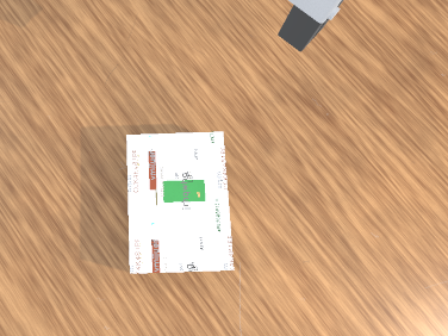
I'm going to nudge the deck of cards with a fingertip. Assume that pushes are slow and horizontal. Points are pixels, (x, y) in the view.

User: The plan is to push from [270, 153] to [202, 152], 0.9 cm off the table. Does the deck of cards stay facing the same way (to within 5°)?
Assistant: No
